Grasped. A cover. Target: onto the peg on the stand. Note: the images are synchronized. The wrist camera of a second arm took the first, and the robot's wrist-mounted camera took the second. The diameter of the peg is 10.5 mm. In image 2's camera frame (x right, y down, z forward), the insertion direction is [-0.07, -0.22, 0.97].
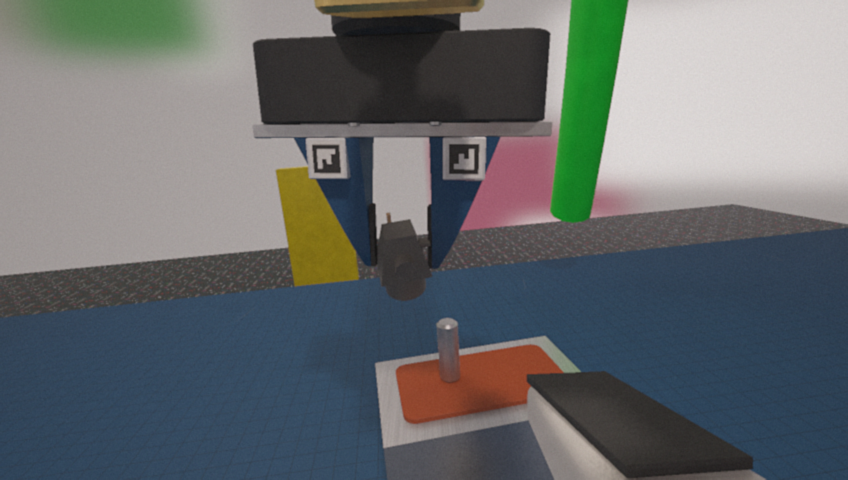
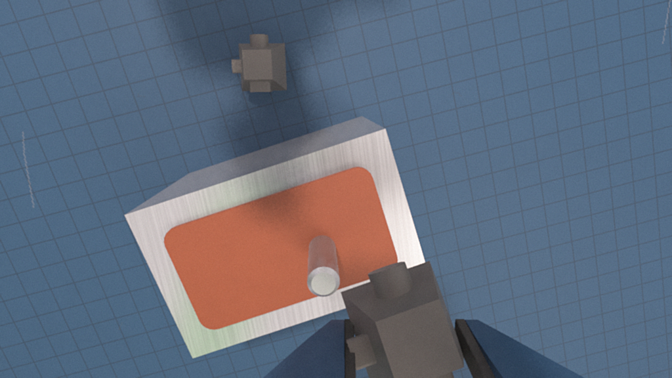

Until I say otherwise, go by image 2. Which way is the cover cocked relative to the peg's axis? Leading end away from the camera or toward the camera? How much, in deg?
away, 21°
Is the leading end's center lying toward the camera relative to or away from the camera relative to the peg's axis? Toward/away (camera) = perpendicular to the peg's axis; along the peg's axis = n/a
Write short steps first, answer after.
Image 2: leading end at (393, 313), peg at (323, 283)
Image 1: leading end at (406, 286), peg at (446, 321)
Let g be the gap along the axis, d the offset away from image 2's camera, and s the offset to the right in image 2
s ≈ 18.7 mm
In image 2 it looks 9.0 mm out along the axis: 0.45 g + 0.88 d - 0.14 s = 9.0
In image 1 it looks 17.8 mm out along the axis: 0.9 g + 0.44 d - 0.03 s = 17.8
Solving: g = 18.6 mm, d = 3.7 mm
Answer: away
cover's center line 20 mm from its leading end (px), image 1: (401, 254)
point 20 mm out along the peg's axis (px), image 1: (444, 283)
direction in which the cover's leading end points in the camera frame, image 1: [0.08, 0.81, 0.58]
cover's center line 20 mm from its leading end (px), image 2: (406, 328)
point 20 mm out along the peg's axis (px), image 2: (324, 317)
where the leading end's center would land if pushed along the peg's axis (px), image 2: (382, 282)
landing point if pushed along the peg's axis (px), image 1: (409, 321)
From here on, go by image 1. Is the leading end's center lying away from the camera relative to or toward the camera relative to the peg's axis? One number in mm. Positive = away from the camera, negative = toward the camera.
3.3
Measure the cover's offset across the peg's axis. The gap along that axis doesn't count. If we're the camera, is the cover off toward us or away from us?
away from us
